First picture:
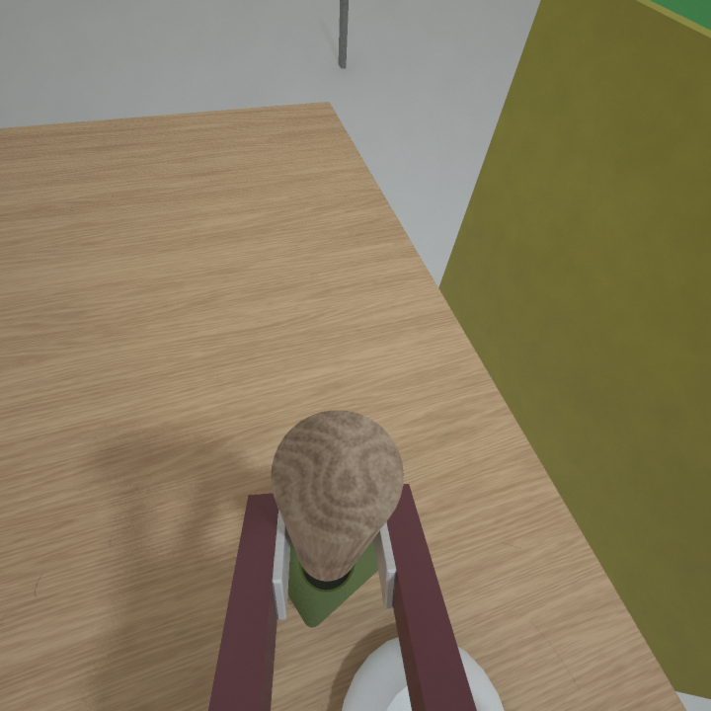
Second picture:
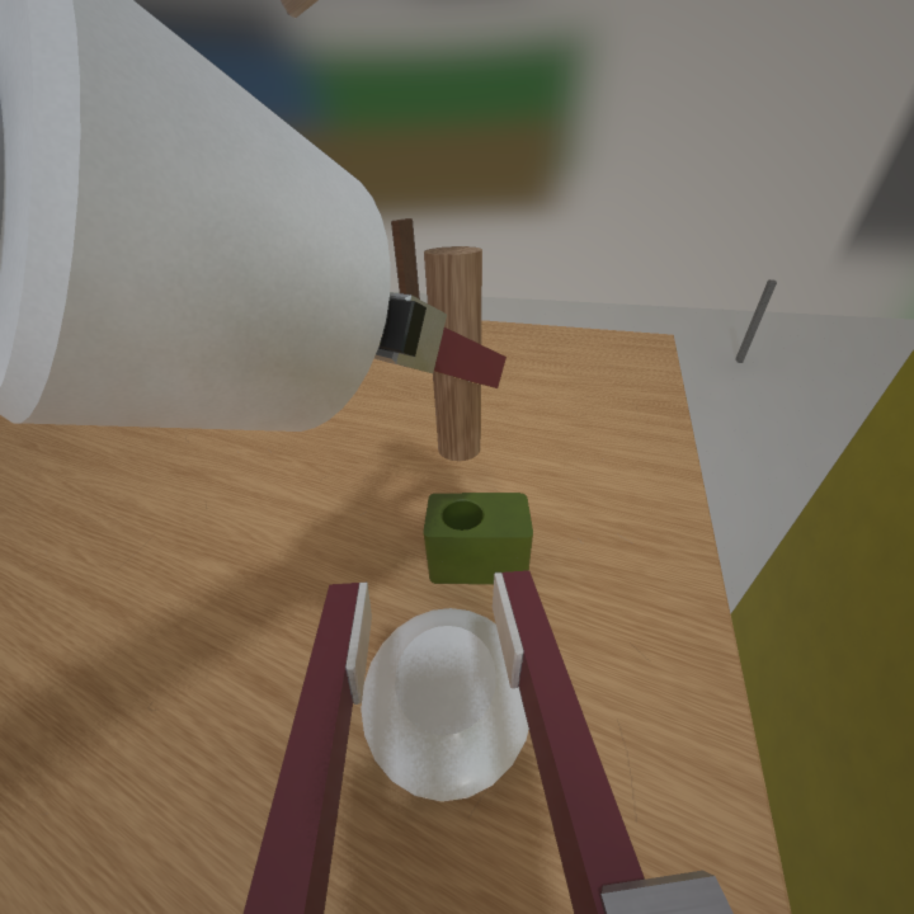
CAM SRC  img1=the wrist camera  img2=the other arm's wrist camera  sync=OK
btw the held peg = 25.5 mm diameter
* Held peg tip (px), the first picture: (328, 546)
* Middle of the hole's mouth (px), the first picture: (327, 559)
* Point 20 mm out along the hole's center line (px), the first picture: (327, 554)
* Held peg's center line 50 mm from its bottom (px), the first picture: (331, 523)
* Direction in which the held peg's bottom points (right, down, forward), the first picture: [-0.08, 0.55, 0.83]
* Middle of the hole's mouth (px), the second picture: (462, 513)
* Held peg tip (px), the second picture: (459, 448)
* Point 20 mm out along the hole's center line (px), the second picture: (461, 491)
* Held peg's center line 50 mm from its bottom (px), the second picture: (456, 370)
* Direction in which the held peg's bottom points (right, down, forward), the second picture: [0.03, 0.81, 0.58]
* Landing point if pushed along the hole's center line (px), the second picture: (462, 514)
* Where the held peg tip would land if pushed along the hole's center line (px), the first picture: (327, 560)

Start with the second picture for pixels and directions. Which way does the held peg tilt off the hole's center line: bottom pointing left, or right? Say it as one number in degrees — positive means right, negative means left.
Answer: 0

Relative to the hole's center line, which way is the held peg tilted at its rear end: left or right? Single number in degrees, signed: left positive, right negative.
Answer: 0

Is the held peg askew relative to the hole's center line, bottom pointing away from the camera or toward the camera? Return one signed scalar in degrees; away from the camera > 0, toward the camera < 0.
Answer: 0
